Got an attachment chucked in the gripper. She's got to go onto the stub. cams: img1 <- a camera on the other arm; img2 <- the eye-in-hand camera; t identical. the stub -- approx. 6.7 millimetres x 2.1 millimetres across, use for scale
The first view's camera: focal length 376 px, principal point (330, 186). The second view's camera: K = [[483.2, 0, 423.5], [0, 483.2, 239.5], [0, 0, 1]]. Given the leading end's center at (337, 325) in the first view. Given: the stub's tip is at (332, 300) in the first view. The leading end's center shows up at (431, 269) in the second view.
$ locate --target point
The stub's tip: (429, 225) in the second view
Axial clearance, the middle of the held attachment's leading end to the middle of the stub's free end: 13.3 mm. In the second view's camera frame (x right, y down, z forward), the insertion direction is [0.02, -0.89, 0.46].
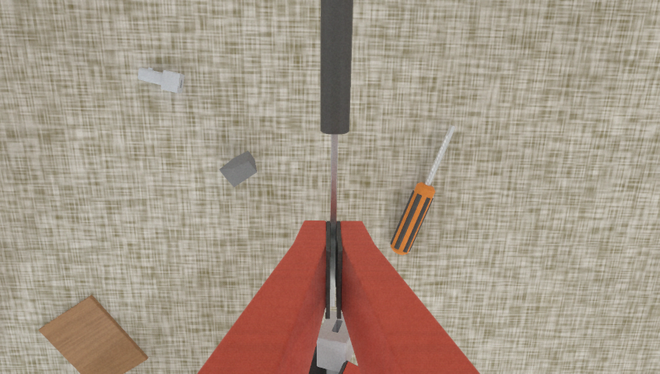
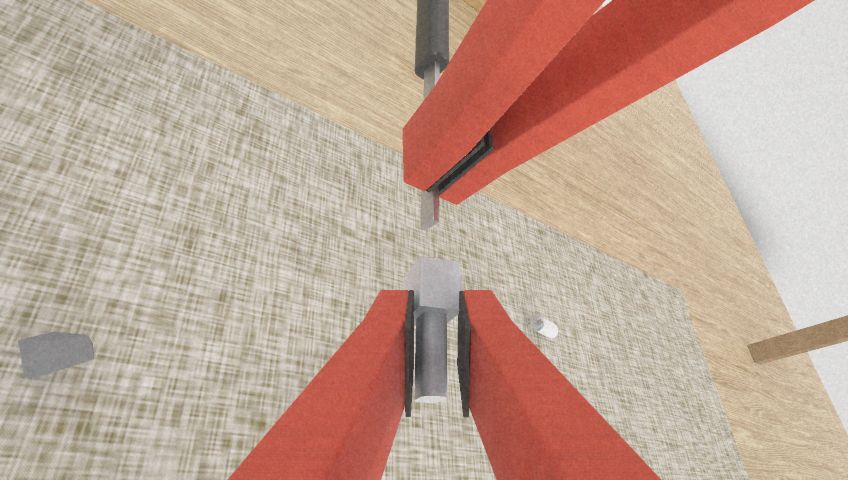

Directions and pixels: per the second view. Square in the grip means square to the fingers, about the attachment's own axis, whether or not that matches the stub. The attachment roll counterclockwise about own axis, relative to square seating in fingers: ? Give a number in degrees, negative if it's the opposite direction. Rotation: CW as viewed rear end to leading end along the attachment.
-19
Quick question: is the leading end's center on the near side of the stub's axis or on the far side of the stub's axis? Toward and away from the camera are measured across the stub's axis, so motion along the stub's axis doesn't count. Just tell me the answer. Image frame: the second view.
Far side
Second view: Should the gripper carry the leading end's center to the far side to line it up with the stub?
No
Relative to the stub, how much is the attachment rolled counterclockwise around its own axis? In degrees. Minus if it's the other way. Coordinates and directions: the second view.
18
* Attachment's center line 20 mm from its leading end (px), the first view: (336, 365)
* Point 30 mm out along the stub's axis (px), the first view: (331, 362)
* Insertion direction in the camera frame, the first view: [0.01, -0.94, -0.35]
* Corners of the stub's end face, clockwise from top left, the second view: (419, 228), (433, 219), (439, 222), (425, 230)
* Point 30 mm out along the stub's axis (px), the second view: (427, 322)
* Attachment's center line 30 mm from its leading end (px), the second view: (430, 374)
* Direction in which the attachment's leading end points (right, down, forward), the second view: [0.01, -0.89, 0.46]
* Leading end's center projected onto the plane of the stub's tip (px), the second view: (431, 229)
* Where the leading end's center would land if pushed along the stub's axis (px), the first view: (337, 297)
